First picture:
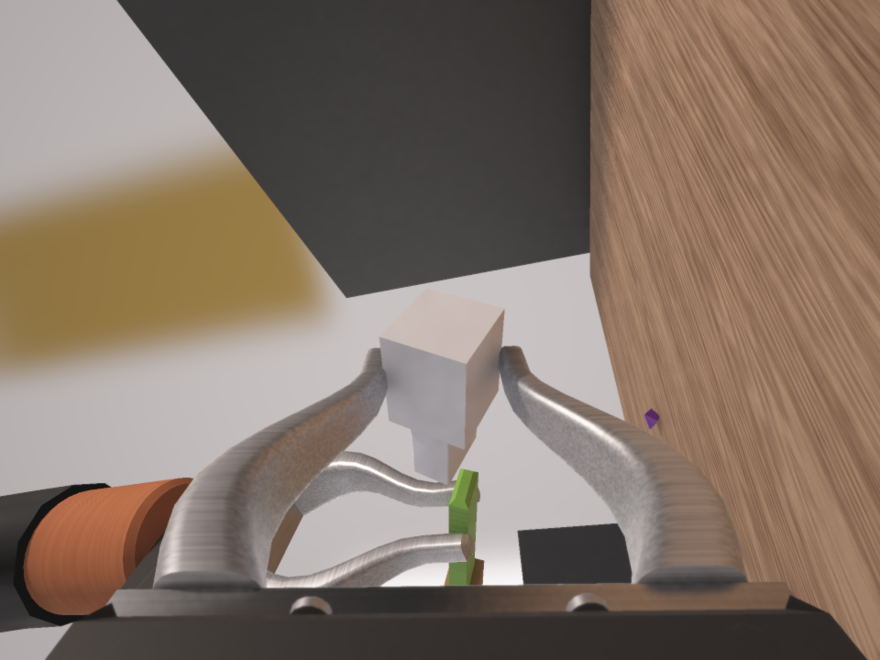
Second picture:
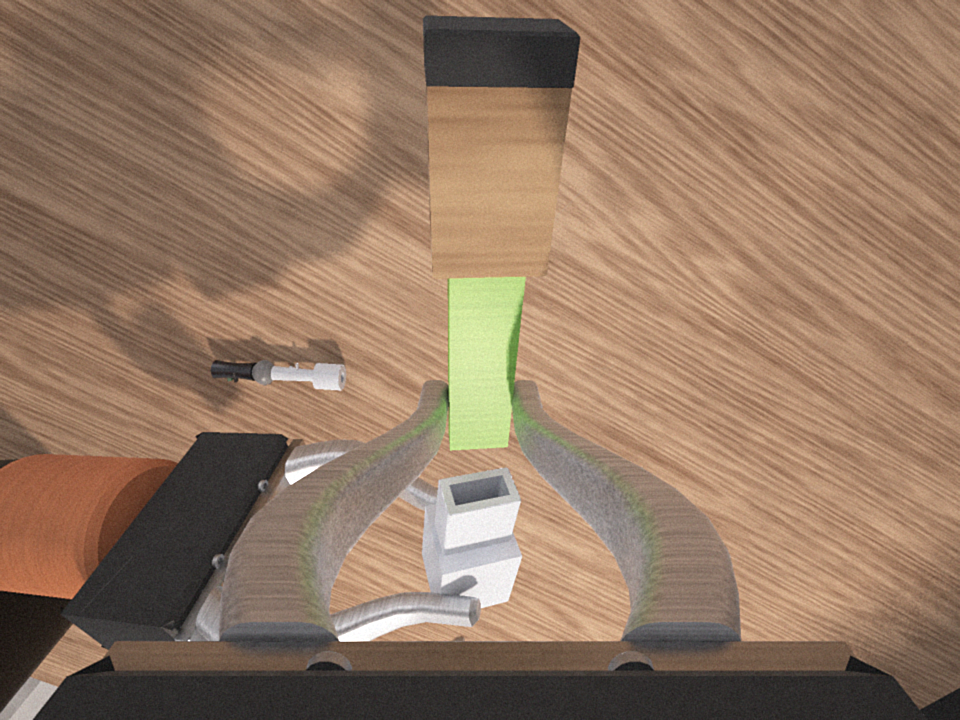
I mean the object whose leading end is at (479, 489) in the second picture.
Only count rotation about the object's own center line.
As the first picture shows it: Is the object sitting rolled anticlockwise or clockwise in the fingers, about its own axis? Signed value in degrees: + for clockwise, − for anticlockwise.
27
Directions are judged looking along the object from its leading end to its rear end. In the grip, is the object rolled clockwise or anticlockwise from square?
Anticlockwise
